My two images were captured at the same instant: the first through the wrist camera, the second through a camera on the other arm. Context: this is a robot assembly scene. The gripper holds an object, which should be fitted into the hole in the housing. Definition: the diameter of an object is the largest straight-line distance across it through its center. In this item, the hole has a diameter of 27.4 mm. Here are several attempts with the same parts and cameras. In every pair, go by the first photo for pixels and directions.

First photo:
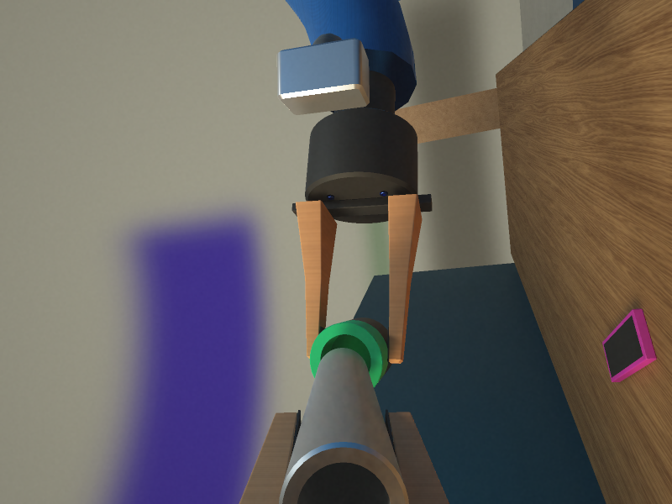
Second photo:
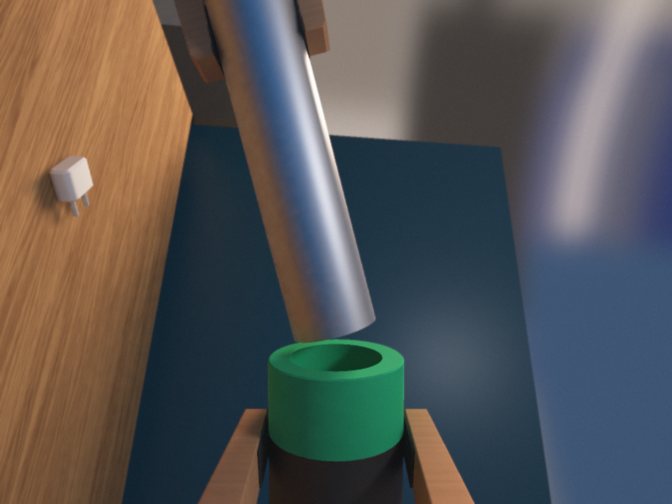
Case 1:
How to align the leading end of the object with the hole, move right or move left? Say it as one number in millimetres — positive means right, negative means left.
-0.4

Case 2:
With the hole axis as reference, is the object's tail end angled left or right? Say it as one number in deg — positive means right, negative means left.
15

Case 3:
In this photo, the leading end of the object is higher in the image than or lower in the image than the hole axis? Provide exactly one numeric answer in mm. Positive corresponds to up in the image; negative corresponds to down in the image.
-5.2

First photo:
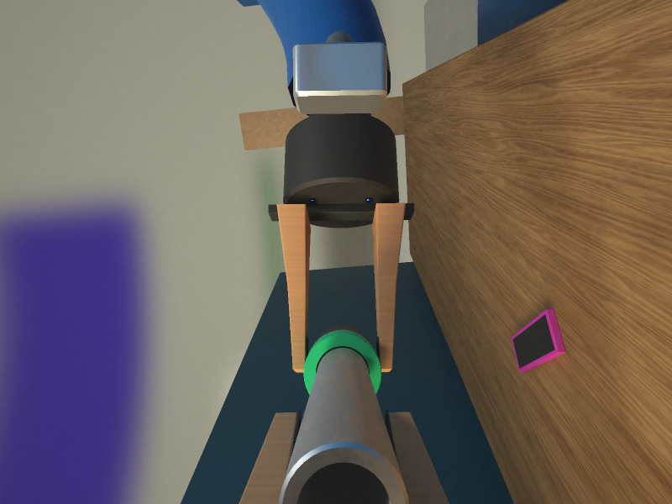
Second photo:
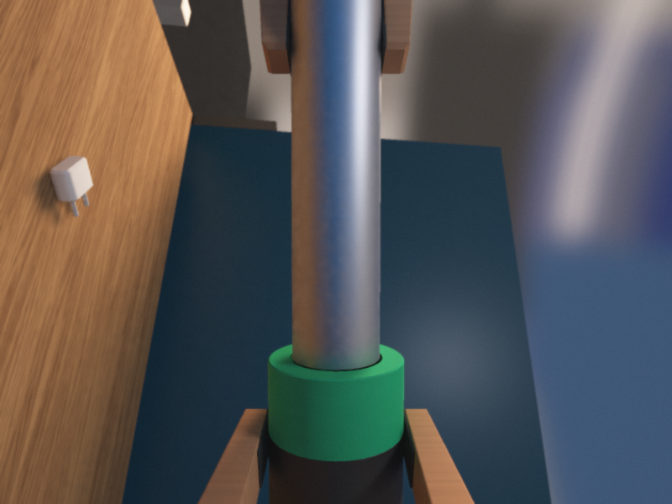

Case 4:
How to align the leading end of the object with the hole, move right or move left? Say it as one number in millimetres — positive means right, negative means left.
0.0

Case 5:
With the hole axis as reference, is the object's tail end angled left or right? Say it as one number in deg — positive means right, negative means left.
0

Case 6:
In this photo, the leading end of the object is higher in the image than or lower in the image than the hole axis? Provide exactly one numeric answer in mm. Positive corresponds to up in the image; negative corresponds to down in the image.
0.0

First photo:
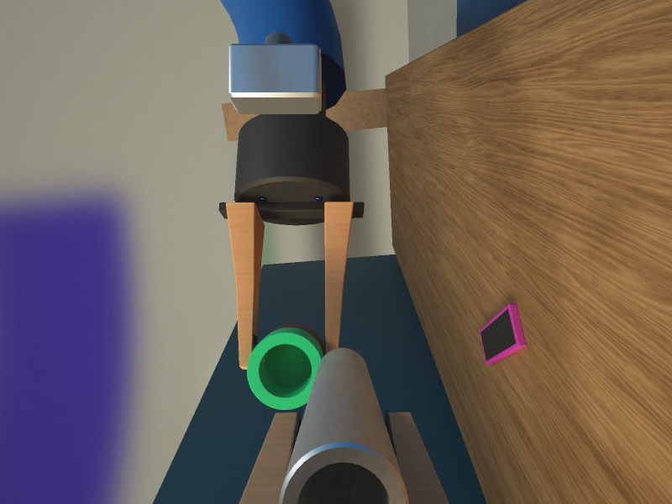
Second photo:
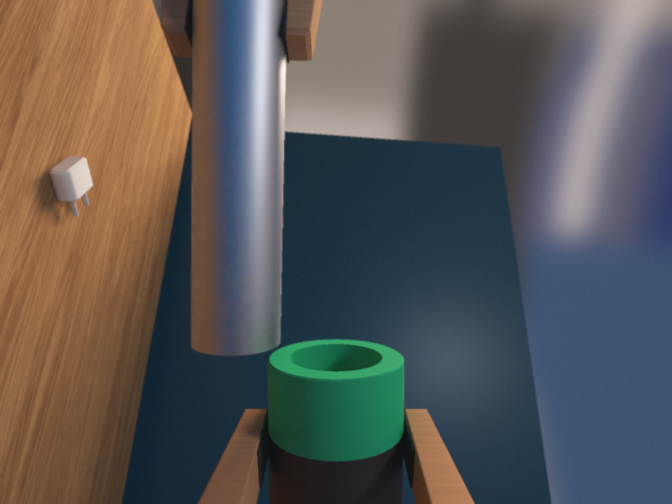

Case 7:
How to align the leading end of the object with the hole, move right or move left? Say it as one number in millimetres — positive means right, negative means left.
-29.5

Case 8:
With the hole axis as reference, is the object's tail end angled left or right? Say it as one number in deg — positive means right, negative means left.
-2

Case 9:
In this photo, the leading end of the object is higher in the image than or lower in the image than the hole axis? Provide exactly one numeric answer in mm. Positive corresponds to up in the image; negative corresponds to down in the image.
-0.5

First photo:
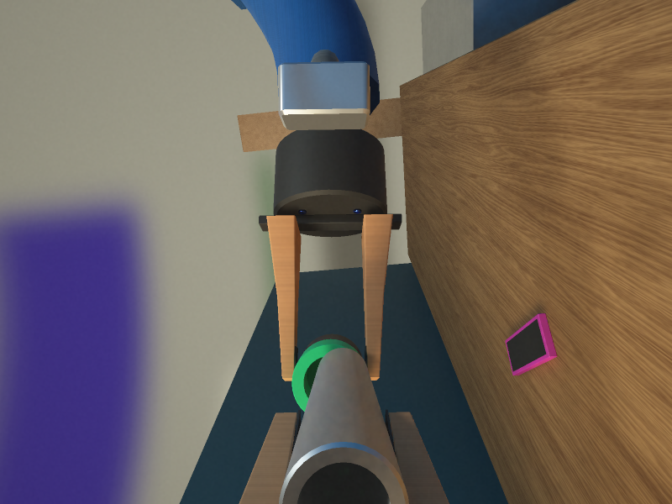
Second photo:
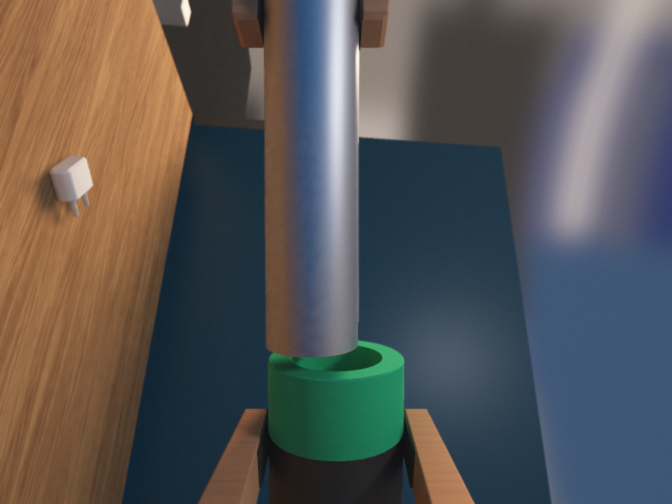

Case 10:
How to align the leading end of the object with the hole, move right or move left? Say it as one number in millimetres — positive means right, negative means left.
-6.6

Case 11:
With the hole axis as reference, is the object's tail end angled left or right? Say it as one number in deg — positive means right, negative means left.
0

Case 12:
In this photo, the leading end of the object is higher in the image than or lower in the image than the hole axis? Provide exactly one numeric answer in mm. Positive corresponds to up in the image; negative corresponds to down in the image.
5.8
